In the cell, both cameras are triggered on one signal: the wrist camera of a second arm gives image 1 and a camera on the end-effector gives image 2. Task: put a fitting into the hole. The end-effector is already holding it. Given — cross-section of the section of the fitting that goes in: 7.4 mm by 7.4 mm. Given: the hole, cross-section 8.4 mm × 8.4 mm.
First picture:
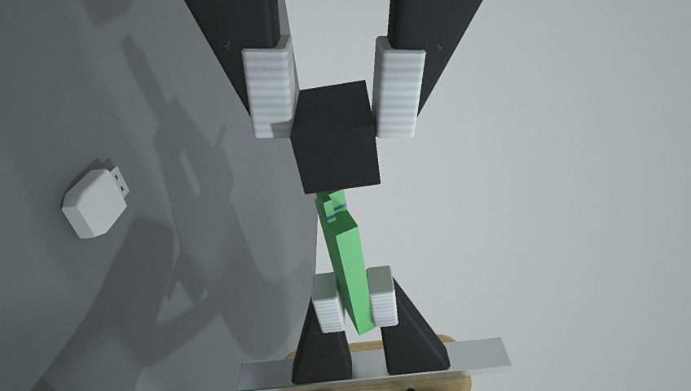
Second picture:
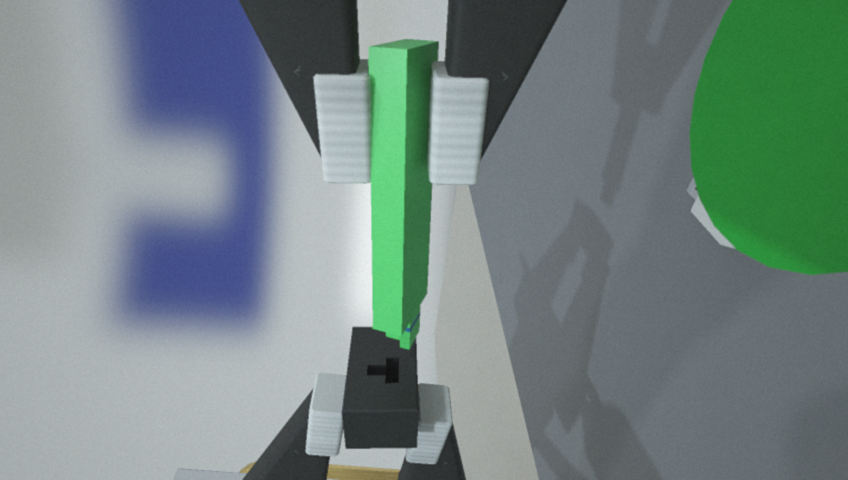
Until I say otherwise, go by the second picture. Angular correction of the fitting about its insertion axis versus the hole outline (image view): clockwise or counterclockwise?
counterclockwise

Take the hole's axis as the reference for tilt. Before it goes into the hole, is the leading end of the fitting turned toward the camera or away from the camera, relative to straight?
toward

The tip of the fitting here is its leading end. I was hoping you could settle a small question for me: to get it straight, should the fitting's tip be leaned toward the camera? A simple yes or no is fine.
No

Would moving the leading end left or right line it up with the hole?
left

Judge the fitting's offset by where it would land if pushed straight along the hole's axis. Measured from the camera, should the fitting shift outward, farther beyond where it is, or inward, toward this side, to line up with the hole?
Inward

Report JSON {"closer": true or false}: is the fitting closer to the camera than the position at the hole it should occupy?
{"closer": false}

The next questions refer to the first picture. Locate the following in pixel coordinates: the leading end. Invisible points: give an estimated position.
[330, 191]

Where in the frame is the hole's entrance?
[341, 164]

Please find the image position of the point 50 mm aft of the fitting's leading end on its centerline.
[352, 288]

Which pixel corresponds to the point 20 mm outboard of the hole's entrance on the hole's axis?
[351, 220]

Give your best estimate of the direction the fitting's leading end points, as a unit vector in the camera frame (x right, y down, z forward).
[-0.14, -0.73, -0.67]

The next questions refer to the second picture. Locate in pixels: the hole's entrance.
[383, 370]

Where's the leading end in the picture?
[401, 337]

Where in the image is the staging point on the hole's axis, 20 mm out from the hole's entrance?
[381, 314]

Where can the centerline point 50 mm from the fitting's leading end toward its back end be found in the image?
[404, 145]

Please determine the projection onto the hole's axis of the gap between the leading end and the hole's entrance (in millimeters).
10.0 mm

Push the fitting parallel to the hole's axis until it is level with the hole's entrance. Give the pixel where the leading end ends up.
[400, 363]

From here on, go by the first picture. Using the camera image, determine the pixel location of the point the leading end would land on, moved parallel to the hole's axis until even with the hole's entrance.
[324, 162]

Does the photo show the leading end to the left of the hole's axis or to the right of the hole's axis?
left
